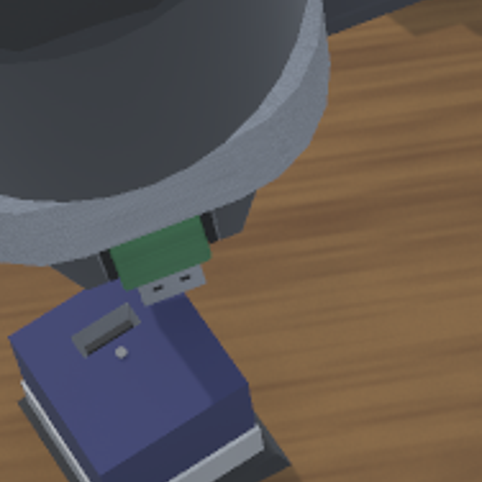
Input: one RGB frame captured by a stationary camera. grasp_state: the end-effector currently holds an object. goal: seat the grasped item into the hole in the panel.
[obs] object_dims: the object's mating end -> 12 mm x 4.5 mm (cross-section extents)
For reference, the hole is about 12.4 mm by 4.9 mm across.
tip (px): [171, 284]
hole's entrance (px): [105, 330]
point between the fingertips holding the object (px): [156, 241]
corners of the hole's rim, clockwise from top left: [69, 337], [127, 301], [141, 322], [84, 358]
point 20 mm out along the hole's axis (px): [93, 287]
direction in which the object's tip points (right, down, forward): [0.24, 0.52, 0.82]
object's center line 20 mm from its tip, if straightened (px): [161, 240]
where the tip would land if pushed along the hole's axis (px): [172, 289]
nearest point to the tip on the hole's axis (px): [104, 325]
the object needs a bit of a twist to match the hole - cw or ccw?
ccw
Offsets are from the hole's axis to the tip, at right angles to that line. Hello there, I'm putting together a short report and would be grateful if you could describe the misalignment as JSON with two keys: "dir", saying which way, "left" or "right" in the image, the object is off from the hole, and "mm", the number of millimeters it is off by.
{"dir": "right", "mm": 13.6}
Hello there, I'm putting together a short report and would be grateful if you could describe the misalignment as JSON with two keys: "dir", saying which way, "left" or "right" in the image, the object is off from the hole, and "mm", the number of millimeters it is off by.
{"dir": "right", "mm": 13.6}
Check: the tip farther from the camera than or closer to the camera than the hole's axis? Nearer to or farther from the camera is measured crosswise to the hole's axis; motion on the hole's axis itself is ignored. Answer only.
farther
